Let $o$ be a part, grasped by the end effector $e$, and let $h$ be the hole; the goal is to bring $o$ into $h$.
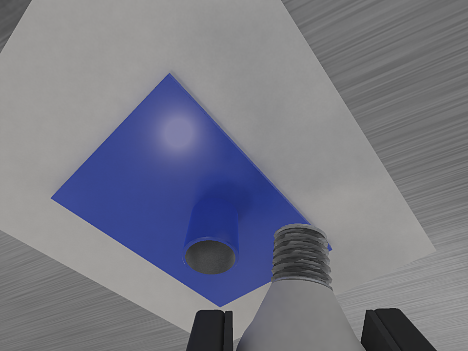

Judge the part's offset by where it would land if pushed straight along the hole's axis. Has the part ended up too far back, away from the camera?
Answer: No
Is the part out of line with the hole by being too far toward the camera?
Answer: Yes
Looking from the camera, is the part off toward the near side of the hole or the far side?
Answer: Near side
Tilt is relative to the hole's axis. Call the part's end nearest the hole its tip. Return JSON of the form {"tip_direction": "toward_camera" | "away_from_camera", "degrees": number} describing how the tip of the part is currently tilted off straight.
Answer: {"tip_direction": "toward_camera", "degrees": 16}
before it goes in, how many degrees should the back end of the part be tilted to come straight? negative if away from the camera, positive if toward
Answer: +16°
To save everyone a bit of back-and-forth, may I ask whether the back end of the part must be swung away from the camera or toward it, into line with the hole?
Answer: Toward
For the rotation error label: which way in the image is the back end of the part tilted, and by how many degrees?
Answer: Left, 11°
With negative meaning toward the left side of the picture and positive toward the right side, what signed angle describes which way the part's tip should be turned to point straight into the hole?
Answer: -11°
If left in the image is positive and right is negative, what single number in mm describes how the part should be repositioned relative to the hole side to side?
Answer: +31.4 mm
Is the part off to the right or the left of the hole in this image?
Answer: The right
